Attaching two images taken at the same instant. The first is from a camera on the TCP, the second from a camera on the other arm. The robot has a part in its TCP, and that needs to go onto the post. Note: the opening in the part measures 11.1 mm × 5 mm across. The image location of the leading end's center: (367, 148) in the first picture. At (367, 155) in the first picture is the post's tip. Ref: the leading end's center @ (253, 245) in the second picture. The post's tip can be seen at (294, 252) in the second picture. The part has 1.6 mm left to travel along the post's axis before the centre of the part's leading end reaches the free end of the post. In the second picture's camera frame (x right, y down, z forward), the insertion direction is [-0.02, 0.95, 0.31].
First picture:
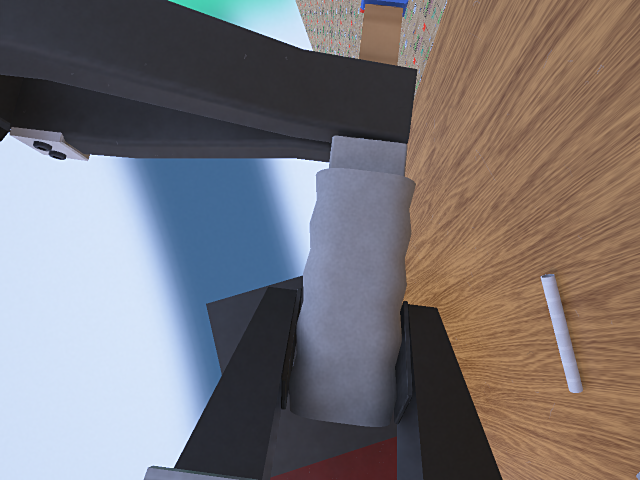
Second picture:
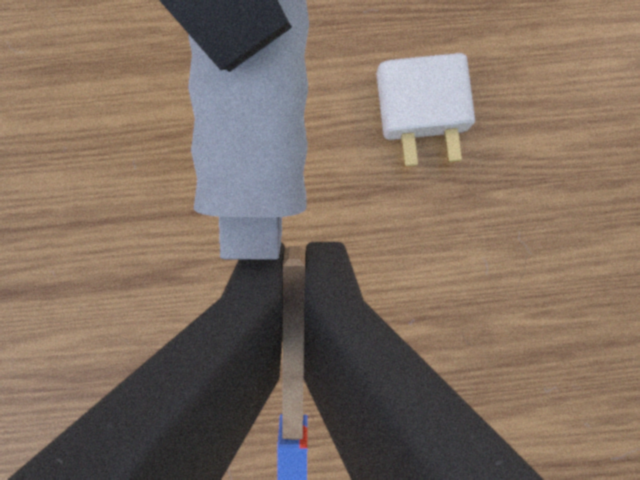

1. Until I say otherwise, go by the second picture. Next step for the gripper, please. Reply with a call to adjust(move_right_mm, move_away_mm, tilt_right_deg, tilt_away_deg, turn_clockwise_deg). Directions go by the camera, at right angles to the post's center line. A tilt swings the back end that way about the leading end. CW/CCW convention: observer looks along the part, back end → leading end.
adjust(8.8, 0.2, 0, 0, 0)
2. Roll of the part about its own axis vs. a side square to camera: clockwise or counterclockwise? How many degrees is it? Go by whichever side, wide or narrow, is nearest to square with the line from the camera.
clockwise, 5.3°
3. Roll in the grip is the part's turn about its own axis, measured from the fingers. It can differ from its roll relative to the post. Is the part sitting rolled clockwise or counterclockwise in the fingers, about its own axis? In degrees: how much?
0.0°
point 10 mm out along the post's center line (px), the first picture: (363, 191)
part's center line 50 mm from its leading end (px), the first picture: (344, 356)
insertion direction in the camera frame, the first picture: [0.12, -0.98, 0.17]
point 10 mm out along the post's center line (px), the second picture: (295, 207)
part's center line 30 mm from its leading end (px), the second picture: (251, 101)
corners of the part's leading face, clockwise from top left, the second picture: (230, 232), (282, 233), (278, 260), (219, 259)
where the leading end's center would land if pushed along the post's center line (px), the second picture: (253, 252)
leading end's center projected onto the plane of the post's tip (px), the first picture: (368, 142)
